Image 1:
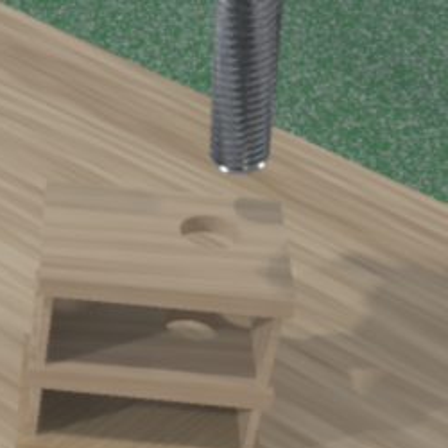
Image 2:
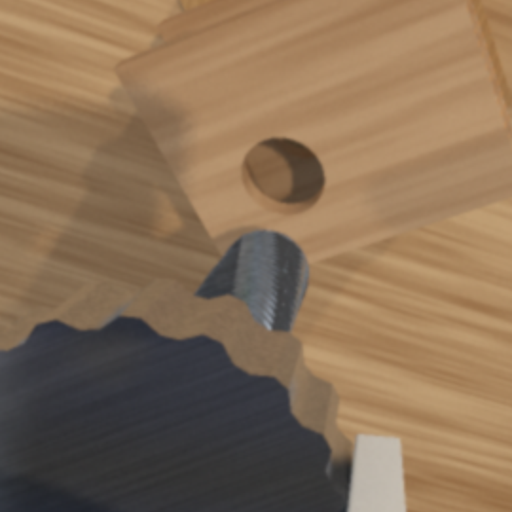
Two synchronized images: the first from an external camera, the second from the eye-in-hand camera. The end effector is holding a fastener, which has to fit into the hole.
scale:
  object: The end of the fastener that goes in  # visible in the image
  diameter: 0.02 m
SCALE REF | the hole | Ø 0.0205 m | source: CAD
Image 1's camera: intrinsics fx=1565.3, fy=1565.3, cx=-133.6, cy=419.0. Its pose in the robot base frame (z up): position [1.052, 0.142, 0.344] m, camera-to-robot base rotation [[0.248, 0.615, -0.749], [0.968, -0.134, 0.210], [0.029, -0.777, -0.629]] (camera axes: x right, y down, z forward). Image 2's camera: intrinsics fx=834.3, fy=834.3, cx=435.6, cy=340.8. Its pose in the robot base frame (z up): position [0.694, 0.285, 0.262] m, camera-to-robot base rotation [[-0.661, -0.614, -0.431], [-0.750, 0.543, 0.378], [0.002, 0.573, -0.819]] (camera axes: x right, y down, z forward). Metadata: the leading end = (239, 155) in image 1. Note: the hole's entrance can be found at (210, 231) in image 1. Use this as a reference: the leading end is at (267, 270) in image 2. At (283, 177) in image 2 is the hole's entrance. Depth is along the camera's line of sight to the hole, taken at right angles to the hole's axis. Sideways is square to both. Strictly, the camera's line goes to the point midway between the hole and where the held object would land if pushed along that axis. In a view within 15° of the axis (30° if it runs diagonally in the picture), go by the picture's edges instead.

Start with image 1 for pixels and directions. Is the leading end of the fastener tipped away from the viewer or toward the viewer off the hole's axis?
Away
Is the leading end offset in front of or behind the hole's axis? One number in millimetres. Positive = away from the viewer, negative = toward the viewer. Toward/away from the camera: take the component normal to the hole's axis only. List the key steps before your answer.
Image 1: leading end at (239, 155), hole at (210, 231)
Image 2: leading end at (267, 270), hole at (283, 177)
Let g be the gap along the axis, d the offset away from image 1's camera, and s the offset to the right in image 1
s ≈ 4.2 mm
In image 1 it looks 25.8 mm out along the axis: 0.86 g + 0.51 d = 25.8
In image 2 it looks 3.8 mm across the axis (right is positive): 0.58 d - 0.82 s = 3.8
Solving: g = 22.6 mm, d = 12.5 mm
Answer: 12.5
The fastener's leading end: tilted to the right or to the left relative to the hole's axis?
Right
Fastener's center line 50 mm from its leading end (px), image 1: (247, 31)
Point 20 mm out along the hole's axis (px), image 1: (221, 178)
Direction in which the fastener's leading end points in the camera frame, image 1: [0.14, 0.62, 0.77]
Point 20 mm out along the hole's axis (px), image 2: (270, 213)
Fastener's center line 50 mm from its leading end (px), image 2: (228, 342)
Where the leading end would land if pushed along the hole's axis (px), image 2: (282, 225)
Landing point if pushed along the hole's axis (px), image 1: (227, 214)
